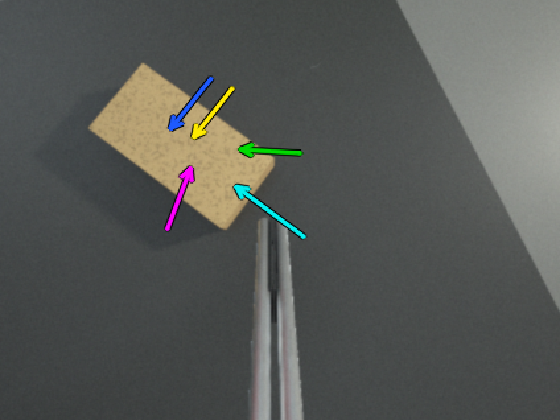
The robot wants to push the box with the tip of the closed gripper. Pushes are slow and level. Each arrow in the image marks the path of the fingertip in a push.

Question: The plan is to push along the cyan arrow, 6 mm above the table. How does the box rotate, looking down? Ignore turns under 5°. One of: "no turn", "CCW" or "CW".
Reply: no turn

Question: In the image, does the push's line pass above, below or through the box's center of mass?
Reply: Through it

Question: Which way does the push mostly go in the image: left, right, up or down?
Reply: left
